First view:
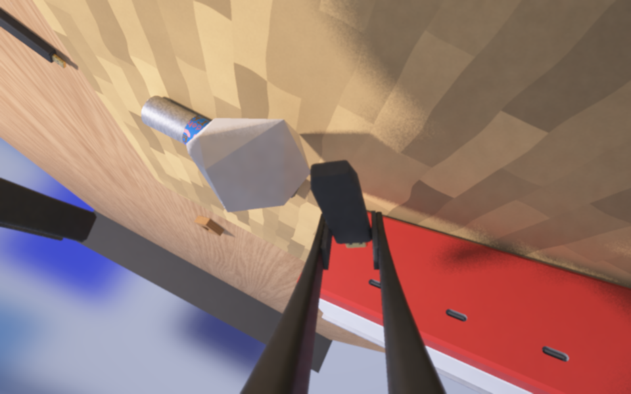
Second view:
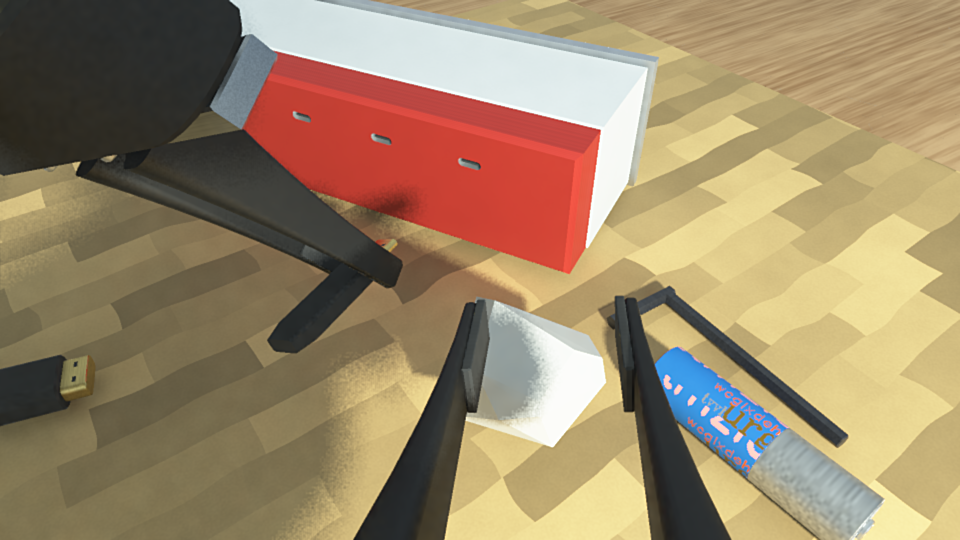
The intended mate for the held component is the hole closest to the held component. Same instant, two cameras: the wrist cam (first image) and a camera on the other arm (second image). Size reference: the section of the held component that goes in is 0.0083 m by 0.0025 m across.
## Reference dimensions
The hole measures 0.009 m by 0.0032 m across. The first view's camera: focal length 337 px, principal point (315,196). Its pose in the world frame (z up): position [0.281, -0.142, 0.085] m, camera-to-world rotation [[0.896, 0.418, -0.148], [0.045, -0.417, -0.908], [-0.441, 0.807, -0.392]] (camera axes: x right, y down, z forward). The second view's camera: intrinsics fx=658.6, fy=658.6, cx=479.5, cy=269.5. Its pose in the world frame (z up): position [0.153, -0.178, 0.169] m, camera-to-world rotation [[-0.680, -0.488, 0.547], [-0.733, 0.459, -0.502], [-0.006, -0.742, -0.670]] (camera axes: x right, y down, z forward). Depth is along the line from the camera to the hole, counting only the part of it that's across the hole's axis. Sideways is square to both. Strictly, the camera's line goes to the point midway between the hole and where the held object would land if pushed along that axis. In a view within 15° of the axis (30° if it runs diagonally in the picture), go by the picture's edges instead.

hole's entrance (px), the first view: (377,284)
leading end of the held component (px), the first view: (356,244)
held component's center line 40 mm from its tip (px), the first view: (334,183)
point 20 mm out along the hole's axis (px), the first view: (371,269)
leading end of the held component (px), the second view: (387,242)
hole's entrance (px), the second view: (469,164)
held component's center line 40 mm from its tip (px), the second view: (299,328)
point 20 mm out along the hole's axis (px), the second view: (441,193)
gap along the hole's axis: 53 mm
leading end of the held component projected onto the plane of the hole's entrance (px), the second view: (469,156)
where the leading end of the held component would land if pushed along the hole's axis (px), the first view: (374,289)
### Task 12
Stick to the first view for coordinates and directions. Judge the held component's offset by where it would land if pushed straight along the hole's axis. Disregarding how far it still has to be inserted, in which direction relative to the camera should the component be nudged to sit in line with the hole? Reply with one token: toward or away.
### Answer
away
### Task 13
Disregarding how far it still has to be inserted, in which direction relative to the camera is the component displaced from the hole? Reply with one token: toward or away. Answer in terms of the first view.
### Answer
toward
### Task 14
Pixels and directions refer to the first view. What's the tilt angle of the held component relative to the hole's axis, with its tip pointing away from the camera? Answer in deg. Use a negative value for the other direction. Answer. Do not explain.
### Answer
1
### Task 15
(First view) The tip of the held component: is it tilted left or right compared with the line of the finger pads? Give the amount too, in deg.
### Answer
right, 6 degrees
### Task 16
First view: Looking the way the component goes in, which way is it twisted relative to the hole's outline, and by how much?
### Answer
Counterclockwise, 24°
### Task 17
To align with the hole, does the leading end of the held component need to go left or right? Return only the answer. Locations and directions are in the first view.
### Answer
right
